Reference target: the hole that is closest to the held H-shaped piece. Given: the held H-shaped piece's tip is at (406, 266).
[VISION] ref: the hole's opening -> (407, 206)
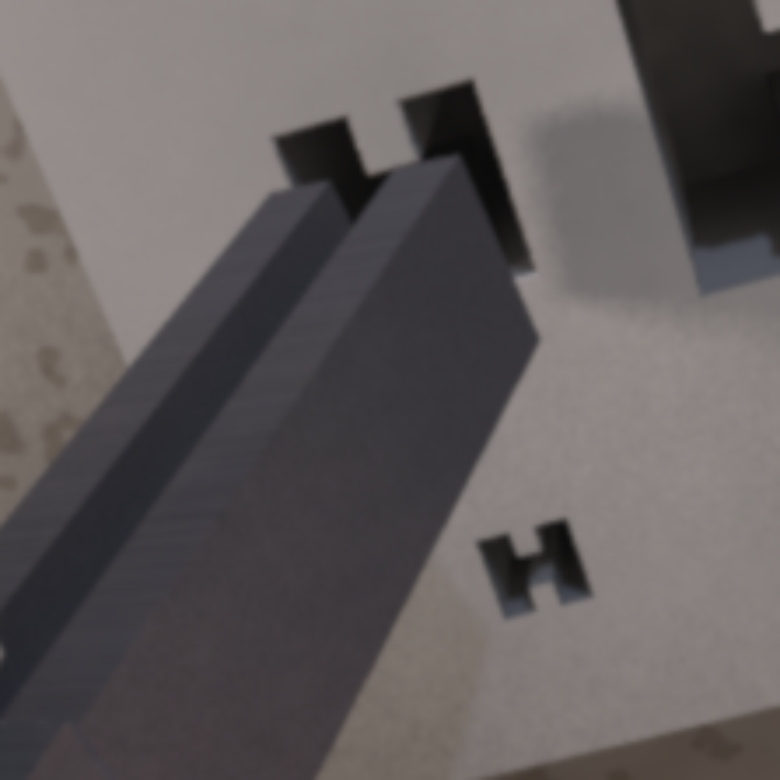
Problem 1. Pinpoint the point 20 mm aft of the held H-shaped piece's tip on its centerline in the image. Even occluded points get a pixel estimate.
(285, 452)
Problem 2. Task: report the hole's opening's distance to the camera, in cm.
13.1 cm
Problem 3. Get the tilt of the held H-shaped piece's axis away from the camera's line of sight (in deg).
41.0
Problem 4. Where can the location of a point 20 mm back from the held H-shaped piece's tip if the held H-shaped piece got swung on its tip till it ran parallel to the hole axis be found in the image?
(370, 385)
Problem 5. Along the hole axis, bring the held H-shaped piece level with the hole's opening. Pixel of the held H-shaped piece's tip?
(426, 200)
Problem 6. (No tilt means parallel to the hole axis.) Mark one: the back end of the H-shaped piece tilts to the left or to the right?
left
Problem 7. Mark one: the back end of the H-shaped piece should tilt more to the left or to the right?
right
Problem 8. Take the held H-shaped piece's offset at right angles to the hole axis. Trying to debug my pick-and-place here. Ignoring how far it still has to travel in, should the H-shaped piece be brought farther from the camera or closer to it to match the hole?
Farther
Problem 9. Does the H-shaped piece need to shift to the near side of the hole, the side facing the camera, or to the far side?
far
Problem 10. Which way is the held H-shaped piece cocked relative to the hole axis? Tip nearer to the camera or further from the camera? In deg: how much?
19.2° nearer
